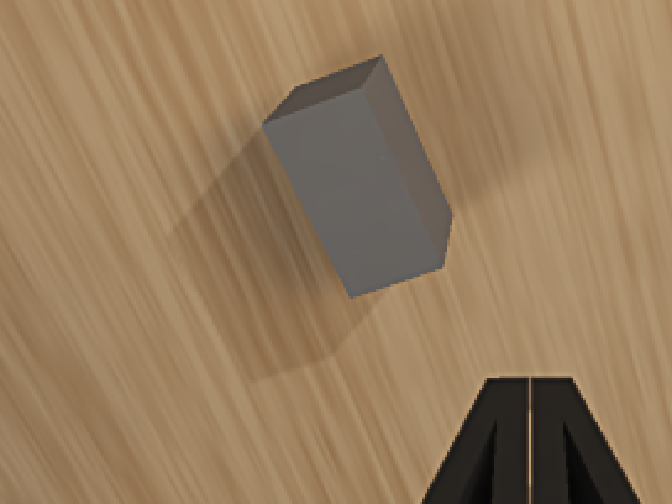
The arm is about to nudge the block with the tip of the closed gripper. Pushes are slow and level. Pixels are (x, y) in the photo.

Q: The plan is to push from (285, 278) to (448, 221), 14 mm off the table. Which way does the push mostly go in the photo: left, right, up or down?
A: right

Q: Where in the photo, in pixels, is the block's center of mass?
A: (366, 174)

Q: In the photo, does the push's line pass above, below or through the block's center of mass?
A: Below it

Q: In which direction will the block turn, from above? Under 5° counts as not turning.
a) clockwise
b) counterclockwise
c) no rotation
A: b
